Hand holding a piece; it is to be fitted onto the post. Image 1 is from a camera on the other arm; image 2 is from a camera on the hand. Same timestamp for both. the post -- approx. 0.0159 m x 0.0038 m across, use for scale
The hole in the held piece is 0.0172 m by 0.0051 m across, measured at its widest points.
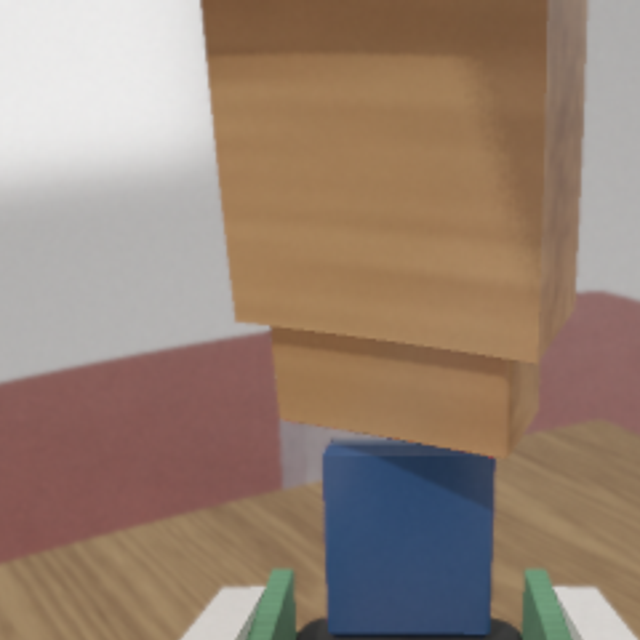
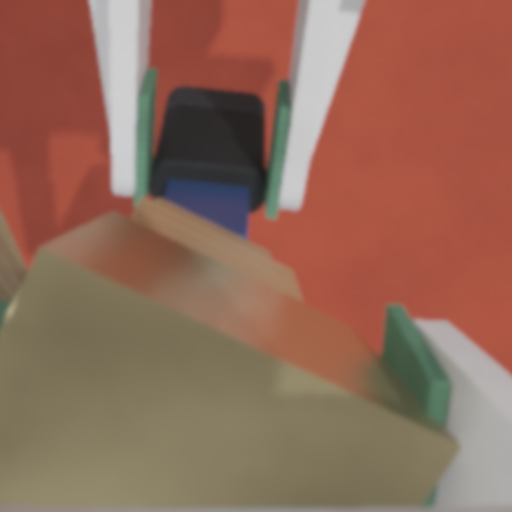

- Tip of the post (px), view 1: [409, 441]
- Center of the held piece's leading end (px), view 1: [408, 414]
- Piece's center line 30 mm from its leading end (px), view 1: [398, 89]
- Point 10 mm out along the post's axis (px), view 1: [408, 334]
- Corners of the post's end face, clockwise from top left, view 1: [331, 438], [487, 438], [488, 444], [328, 444]
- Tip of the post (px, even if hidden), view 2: [202, 243]
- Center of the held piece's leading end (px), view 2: [201, 248]
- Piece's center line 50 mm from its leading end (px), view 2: [200, 363]
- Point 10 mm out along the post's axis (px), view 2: [199, 275]
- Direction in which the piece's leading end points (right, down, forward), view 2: [-0.03, -0.41, 0.91]
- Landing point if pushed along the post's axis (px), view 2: [202, 240]
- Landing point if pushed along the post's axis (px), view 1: [408, 442]
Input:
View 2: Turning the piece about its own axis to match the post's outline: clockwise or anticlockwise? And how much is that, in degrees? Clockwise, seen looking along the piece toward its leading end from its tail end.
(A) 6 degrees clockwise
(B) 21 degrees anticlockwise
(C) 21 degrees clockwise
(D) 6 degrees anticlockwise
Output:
B
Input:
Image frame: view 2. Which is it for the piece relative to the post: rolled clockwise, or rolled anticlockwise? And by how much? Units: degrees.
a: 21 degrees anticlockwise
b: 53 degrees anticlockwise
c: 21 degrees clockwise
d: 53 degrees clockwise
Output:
c
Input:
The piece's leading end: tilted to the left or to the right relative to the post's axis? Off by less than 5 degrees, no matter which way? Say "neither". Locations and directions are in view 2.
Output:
neither
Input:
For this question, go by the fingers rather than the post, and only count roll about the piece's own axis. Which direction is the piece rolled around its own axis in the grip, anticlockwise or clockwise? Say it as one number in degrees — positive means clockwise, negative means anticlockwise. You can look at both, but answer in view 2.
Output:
+26
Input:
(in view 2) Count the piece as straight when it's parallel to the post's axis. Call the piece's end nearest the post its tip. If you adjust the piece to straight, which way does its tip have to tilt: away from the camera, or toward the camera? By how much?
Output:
Toward the camera, 18 degrees
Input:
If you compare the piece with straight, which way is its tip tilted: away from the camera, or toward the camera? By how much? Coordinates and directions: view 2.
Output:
Away from the camera, 18 degrees
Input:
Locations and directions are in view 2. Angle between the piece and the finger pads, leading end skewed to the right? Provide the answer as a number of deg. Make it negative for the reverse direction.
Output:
0
